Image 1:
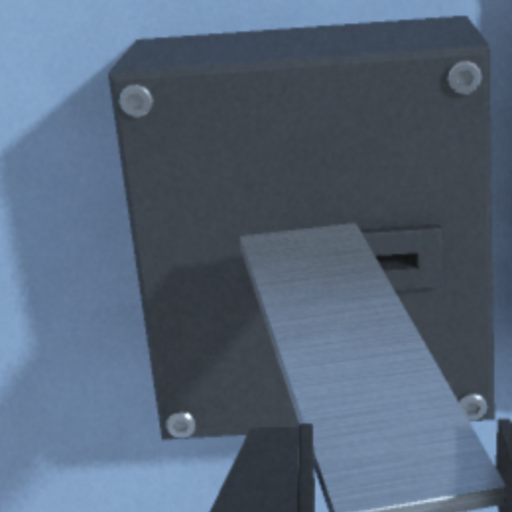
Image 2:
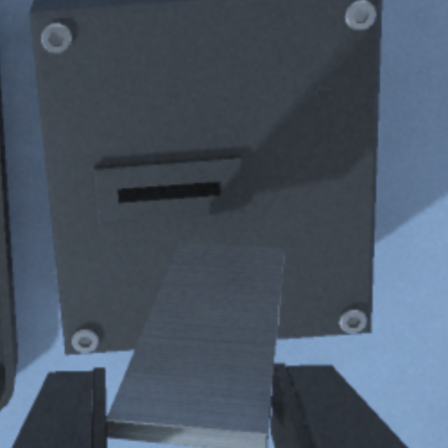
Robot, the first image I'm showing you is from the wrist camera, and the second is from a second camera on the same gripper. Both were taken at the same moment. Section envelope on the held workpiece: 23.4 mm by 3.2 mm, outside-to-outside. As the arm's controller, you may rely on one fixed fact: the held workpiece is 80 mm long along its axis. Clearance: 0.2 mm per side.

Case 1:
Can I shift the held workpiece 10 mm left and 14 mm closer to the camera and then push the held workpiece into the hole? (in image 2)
Not yet. Tilt the held workpiece's back end 10.9° right and 9.2° farther from the camera, pivoting on its leading end. Twist it 2.7° counterclockwise, as seen from its back end. Then make that move, and push it straight in.

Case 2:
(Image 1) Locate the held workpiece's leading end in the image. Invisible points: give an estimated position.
(298, 236)

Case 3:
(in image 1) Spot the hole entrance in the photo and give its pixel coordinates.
(362, 264)

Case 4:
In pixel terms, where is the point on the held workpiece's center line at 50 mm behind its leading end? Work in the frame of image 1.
(363, 380)

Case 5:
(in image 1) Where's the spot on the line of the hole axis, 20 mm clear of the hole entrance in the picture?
(366, 305)

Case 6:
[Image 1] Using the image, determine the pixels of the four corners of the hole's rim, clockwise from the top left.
(305, 260), (418, 252), (419, 268), (307, 275)

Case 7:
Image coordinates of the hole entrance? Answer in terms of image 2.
(169, 192)

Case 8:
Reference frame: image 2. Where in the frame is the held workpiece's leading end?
(231, 251)

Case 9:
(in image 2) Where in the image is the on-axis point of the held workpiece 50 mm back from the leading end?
(207, 347)

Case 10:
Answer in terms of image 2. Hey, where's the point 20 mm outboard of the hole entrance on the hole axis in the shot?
(177, 228)

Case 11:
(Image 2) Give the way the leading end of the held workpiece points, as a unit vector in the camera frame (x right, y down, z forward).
[0.21, -0.26, 0.94]

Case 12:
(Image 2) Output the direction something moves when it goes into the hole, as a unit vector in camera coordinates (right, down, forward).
[-0.02, -0.36, 0.93]

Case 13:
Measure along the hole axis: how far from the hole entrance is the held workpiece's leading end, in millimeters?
10 mm

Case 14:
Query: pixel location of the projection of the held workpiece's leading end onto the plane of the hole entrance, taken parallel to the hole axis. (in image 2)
(225, 233)

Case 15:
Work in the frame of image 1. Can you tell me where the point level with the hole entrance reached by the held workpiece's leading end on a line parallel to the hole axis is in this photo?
(299, 218)

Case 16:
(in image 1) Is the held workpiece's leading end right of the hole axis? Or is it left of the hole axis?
left

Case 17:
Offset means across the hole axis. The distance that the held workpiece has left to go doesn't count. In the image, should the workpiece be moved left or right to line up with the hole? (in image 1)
Right
